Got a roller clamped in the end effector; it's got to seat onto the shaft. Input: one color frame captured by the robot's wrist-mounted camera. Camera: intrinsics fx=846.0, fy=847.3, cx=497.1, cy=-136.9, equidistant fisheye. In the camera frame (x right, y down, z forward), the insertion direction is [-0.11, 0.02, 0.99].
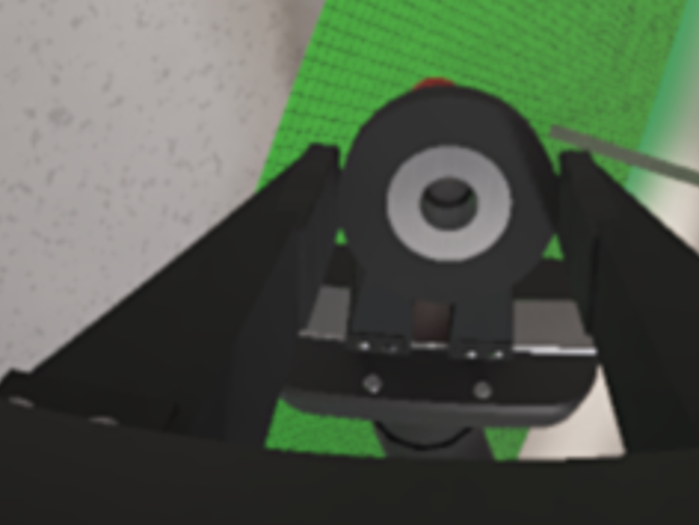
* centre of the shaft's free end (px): [448, 181]
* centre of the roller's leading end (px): [447, 183]
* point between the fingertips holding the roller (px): [448, 191]
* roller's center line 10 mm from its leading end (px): [448, 199]
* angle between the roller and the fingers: 4°
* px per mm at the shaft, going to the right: 5.0
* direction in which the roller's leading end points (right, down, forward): [-0.08, 0.07, 0.99]
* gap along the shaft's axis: 0.0014 m
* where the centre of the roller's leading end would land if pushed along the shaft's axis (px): [446, 181]
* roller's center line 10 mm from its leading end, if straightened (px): [450, 201]
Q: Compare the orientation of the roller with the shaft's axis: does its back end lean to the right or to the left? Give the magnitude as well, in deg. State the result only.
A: left, 1°
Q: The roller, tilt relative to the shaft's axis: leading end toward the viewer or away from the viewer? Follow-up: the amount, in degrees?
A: away, 3°
